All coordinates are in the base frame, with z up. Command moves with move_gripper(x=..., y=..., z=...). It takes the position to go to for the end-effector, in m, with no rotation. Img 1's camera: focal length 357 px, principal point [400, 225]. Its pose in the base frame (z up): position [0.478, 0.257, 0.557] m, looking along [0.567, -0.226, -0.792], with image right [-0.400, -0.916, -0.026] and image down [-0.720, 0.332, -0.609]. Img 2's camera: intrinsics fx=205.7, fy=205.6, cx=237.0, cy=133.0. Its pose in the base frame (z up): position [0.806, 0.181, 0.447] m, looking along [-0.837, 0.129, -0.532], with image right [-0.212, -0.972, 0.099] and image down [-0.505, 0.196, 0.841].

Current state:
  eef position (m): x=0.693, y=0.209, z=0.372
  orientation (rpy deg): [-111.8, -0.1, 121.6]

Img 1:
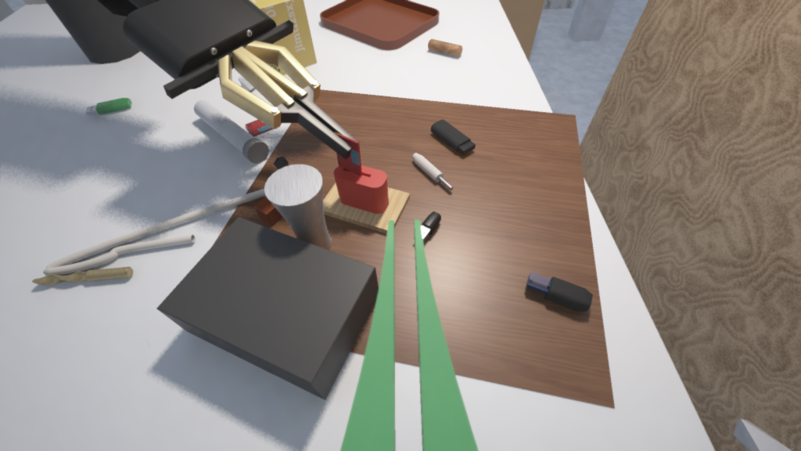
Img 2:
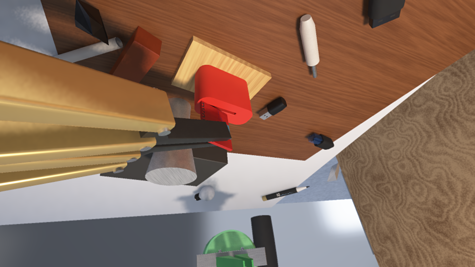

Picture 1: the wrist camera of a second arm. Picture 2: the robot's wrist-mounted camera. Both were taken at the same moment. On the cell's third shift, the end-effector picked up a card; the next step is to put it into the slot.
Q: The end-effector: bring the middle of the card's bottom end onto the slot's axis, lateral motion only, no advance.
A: move_gripper(x=0.689, y=0.205, z=0.372)
